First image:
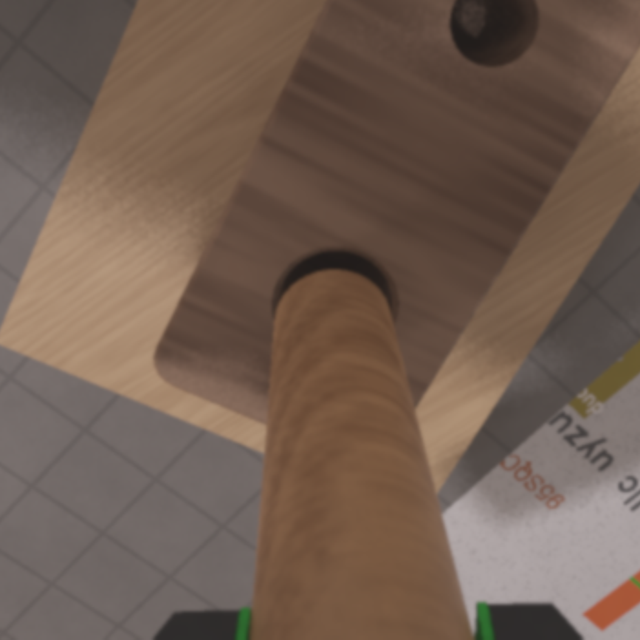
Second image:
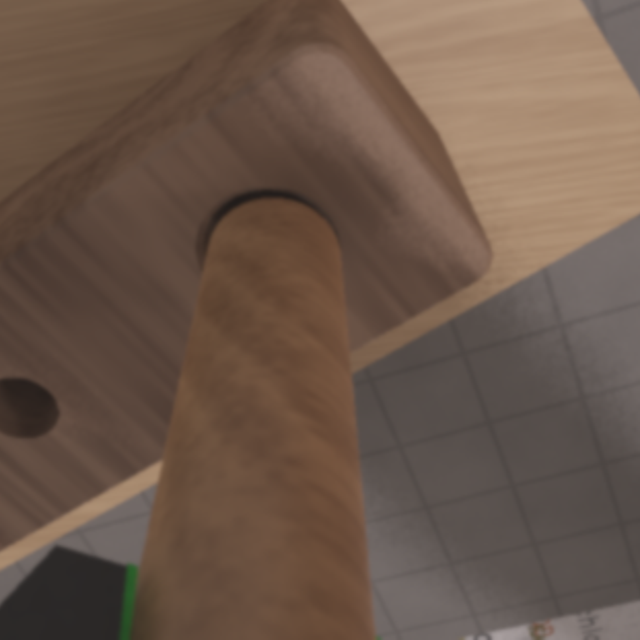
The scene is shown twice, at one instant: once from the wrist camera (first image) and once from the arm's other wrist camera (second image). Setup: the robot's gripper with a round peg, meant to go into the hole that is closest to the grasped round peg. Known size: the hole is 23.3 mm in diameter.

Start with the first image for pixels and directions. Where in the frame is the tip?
(333, 323)
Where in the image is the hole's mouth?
(335, 306)
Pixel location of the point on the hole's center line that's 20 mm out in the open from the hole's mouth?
(335, 356)
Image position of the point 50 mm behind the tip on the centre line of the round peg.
(349, 510)
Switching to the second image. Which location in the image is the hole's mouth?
(267, 250)
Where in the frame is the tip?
(273, 257)
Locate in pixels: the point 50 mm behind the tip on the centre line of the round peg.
(260, 484)
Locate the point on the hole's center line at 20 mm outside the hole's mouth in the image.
(266, 320)
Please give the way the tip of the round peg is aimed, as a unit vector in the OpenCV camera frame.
[0.07, -0.38, 0.92]
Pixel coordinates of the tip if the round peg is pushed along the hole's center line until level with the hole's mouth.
(274, 244)
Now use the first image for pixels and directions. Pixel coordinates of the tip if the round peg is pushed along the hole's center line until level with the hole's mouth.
(333, 313)
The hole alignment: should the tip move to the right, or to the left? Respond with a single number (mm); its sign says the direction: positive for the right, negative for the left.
0
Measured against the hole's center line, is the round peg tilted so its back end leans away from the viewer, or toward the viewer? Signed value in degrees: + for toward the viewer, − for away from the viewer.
-1
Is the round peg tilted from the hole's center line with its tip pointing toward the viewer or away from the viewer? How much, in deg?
Toward, 1 deg
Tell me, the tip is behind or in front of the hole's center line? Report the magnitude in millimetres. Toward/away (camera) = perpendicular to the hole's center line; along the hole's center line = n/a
Behind, 2 mm
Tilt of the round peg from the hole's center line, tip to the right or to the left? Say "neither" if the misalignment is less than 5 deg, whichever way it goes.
neither
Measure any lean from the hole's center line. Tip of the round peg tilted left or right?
Left
